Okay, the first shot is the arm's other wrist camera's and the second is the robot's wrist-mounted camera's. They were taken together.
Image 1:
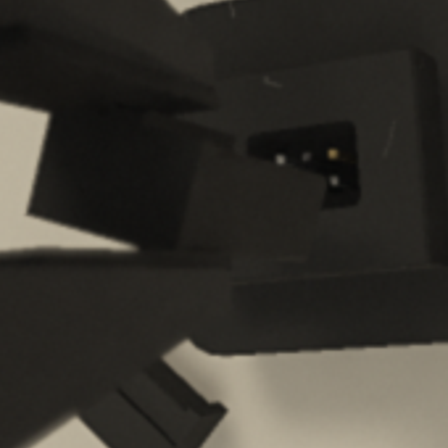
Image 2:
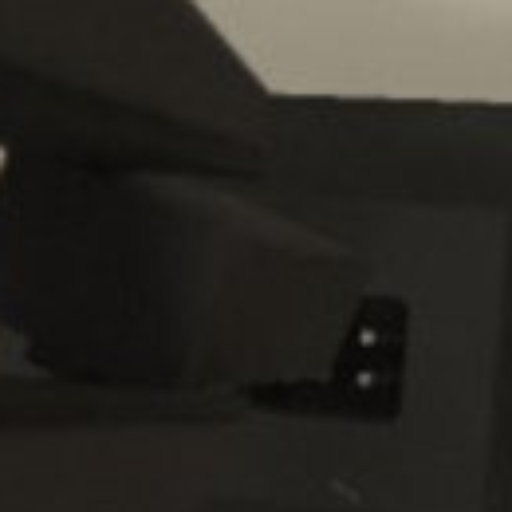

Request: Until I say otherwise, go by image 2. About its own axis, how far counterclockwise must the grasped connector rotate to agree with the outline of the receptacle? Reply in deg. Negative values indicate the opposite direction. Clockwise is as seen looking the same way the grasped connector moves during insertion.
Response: 20
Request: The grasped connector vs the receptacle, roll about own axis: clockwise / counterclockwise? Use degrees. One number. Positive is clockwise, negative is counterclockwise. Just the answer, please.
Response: 20
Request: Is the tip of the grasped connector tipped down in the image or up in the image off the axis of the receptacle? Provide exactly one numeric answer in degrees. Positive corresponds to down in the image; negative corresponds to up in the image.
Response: -1
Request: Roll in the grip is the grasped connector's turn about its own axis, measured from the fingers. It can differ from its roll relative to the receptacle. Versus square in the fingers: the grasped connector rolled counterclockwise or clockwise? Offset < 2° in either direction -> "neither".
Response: Clockwise
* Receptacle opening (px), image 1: [302, 169]
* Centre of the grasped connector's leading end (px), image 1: [262, 206]
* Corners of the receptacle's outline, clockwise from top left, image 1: [245, 134], [355, 119], [361, 205], [251, 218]
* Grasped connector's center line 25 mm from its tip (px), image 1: [139, 183]
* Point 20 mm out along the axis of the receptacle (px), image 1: [223, 151]
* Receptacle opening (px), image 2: [320, 354]
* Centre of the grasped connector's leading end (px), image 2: [272, 284]
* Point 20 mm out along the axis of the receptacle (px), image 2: [227, 354]
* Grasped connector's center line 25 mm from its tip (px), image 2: [122, 273]
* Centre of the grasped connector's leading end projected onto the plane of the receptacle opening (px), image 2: [323, 290]
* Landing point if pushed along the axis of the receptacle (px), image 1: [306, 212]
